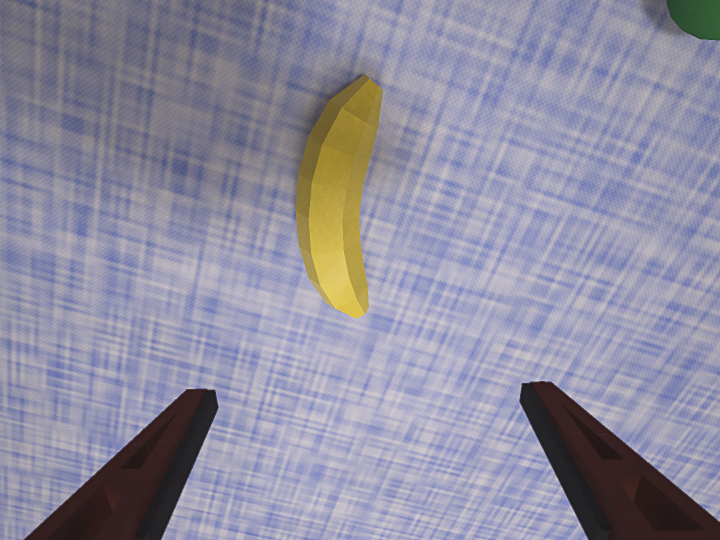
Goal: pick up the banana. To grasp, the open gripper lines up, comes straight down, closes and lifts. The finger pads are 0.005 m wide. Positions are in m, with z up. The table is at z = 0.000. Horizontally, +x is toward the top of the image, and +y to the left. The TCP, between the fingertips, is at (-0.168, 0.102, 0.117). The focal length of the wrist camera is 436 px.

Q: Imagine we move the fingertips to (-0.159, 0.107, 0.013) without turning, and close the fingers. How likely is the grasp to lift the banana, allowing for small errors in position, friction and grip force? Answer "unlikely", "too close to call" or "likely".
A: too close to call
